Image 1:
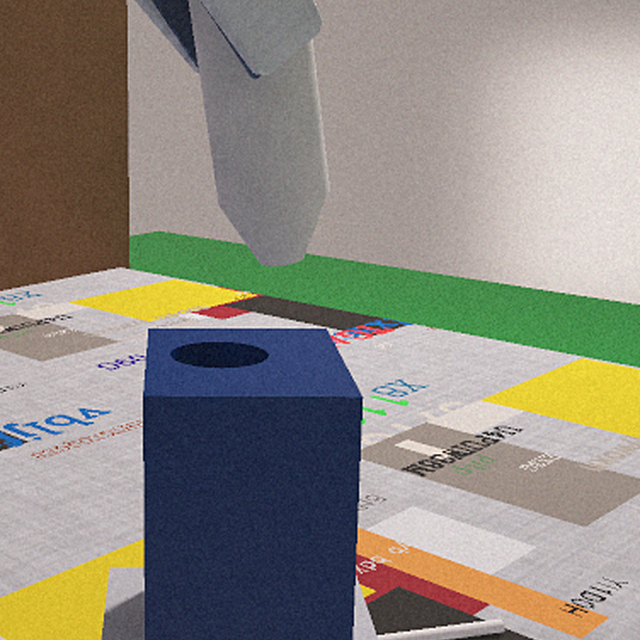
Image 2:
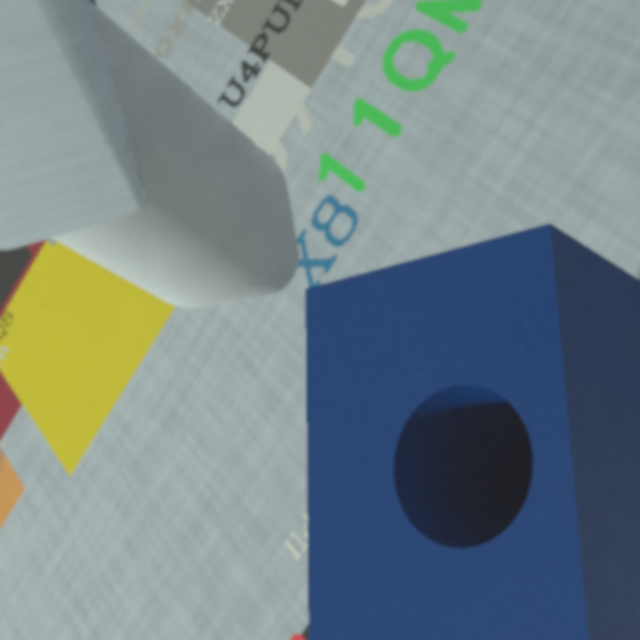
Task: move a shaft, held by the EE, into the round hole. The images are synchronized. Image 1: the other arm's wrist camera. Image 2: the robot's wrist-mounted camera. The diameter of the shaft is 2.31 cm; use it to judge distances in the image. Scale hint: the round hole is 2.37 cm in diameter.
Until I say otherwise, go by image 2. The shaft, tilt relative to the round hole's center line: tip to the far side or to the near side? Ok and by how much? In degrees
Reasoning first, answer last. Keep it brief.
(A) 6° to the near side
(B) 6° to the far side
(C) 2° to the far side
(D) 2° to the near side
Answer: Tip at [269, 264]
20 mm back along its center line: [183, 203]
If it were straight, that would be at [163, 223]
The difference has a component of 10.8 px to the near side
At about 5.18 px/mm, that's 10.8 / 5.18 = 2.1 mm
Its back end leans asin(2.1 / 20) = 6° that way, so its tip points to the far side
Answer: B
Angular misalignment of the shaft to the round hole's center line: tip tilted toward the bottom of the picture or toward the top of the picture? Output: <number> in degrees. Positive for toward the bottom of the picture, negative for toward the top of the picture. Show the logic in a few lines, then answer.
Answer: Tip at [269, 264]
20 mm back along its center line: [183, 203]
If it were straight, that would be at [163, 223]
The difference has a component of 23.7 px toward the top of the picture
At about 8.02 px/mm, that's 23.7 / 8.02 = 3.0 mm
Its back end leans asin(3.0 / 20) = 9° that way, so its tip points toward the bottom of the picture
Answer: 9
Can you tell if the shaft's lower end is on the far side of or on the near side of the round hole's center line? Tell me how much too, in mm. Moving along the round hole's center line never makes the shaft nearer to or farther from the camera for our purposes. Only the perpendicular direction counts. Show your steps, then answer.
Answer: Image 2: tip at [269, 264], round hole at [460, 464]
Image 1: tip at [281, 259], round hole at [219, 354]
Let g be the gap along the axis, d the offset away from image 2's camera, and s the offset downward in image 2
s ≈ -19.4 mm
In image 2 it looks 30.8 mm out along the axis: 0.53 g + 0.84 d + 0.1 s = 30.8
In image 1 it looks 20.4 mm out along the axis: 0.96 g - 0.09 d + 0.25 s = 20.4
Solving: g = 28.3 mm, d = 21.1 mm
Answer: 21.1 mm to the far side
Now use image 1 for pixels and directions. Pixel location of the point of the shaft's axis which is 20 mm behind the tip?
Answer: [269, 167]
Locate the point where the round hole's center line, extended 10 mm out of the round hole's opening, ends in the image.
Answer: [219, 314]
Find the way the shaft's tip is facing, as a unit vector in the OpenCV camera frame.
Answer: [0.18, 0.93, 0.31]
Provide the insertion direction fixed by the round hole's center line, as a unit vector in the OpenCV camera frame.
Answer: [0.02, 0.97, 0.24]
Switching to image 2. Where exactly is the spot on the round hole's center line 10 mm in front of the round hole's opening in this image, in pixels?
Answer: [422, 457]
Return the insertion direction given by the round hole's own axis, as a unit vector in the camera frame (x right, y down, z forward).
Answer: [0.60, 0.24, 0.76]
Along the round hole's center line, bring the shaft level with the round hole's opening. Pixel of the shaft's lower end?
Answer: [386, 309]
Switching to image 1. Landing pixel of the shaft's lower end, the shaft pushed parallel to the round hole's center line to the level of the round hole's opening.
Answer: [279, 386]
